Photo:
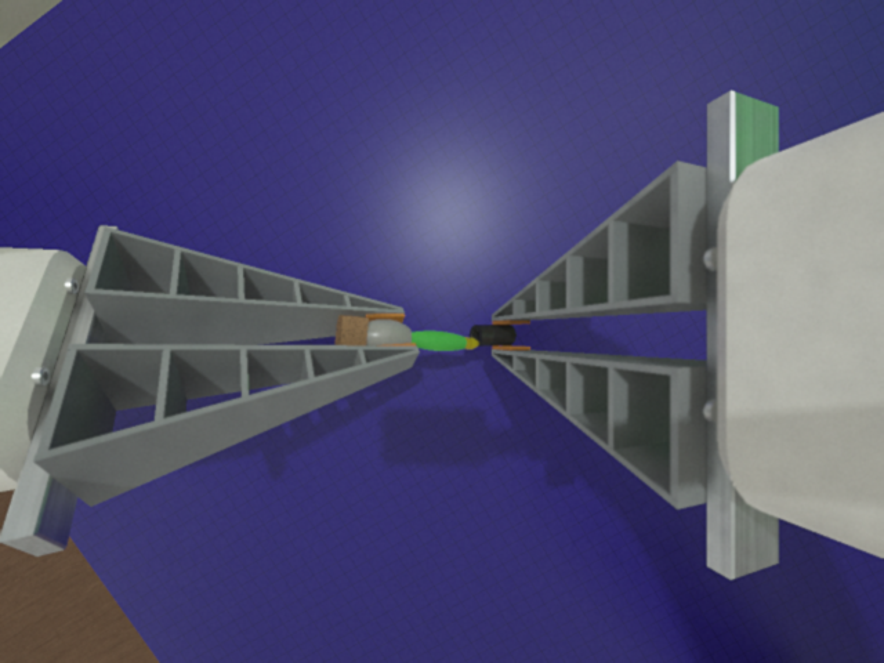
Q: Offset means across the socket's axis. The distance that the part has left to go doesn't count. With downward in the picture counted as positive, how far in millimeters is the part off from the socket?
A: +4.3 mm
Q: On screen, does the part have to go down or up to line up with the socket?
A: Up
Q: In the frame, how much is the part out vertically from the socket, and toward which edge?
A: 4.3 mm, toward the bottom edge
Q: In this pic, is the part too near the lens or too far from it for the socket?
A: Too near
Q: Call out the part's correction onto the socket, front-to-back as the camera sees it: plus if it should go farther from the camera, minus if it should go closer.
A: +3.4 mm
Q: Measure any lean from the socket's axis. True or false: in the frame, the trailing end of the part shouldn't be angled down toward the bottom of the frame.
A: False
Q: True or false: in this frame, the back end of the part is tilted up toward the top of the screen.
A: True
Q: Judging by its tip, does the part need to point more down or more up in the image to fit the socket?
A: up
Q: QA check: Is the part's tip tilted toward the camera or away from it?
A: The tip is tilted 4° toward the camera.
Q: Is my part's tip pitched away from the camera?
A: No.
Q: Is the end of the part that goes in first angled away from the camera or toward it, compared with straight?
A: toward
